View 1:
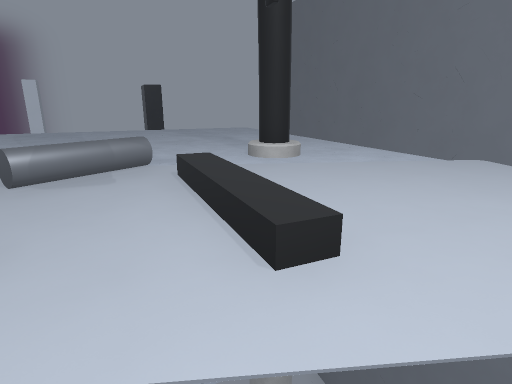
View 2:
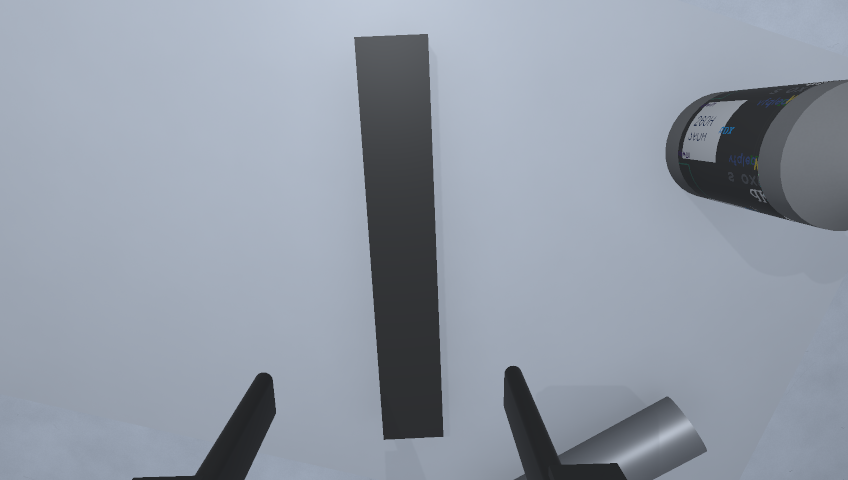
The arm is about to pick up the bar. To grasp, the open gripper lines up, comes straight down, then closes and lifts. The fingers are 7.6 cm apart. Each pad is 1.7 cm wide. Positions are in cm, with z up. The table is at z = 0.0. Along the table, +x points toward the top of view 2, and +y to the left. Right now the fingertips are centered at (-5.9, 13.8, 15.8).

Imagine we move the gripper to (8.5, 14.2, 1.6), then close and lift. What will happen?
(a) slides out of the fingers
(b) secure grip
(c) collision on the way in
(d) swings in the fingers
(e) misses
e

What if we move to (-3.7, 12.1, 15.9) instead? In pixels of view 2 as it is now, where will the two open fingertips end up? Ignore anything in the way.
(324, 334) and (560, 328)

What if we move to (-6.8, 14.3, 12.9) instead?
(285, 374) and (477, 369)

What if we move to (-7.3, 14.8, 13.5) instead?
(268, 392) and (464, 386)
